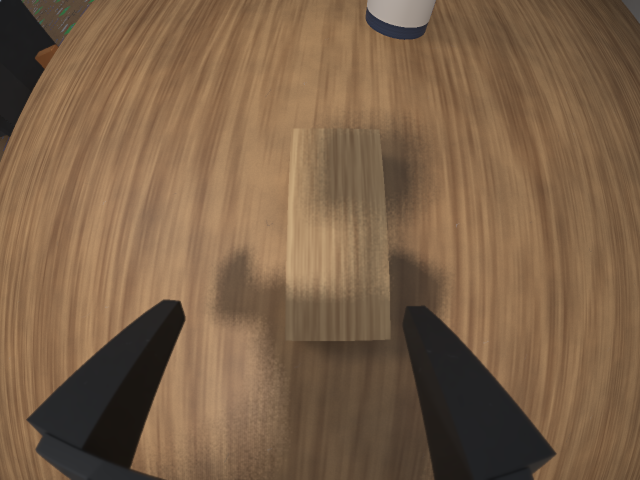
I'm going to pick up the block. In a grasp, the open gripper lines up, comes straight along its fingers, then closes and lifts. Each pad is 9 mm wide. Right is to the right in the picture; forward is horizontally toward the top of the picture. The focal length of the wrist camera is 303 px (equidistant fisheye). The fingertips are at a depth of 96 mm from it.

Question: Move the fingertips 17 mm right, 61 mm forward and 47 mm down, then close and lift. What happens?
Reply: The fingers miss it, and close on air.
